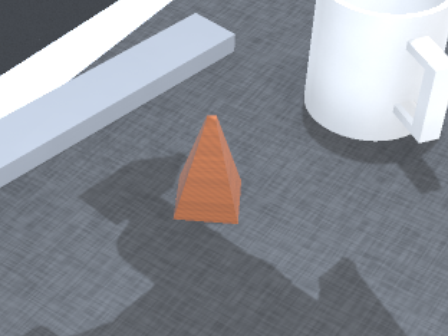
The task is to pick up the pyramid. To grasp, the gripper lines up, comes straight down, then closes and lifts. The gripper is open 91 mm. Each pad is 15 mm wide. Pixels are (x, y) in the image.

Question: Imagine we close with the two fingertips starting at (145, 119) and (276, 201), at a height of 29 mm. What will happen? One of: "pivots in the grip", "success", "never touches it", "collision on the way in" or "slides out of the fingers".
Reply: success
